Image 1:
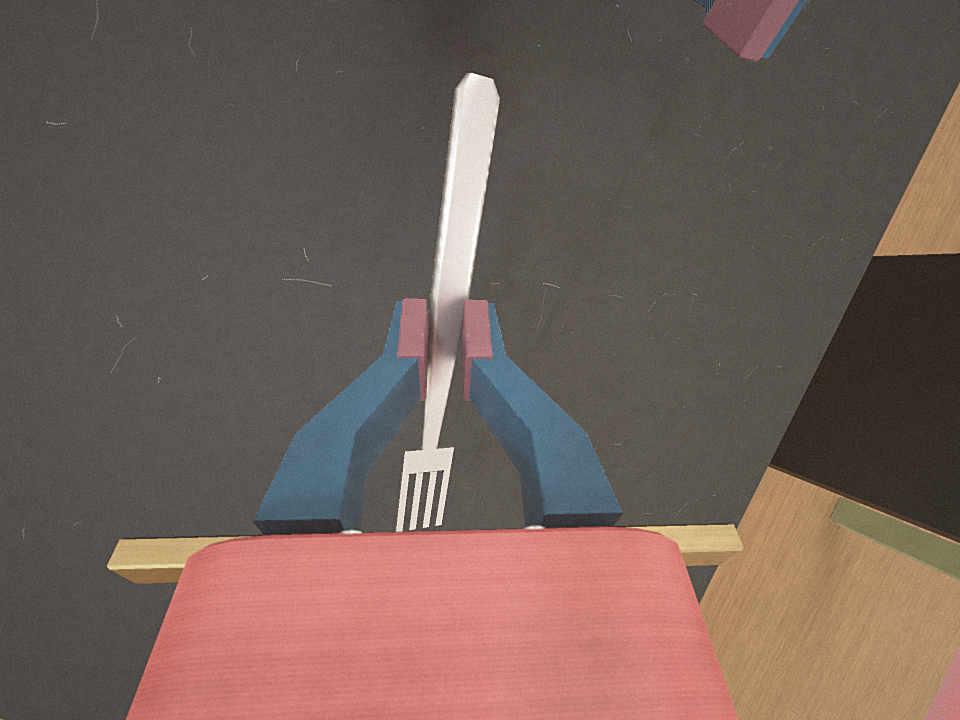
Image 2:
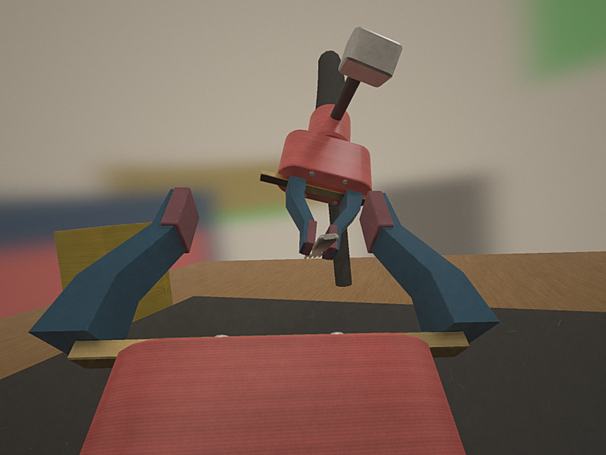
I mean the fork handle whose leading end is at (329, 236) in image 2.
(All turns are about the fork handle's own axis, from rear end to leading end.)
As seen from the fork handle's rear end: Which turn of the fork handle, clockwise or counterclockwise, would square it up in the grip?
counterclockwise
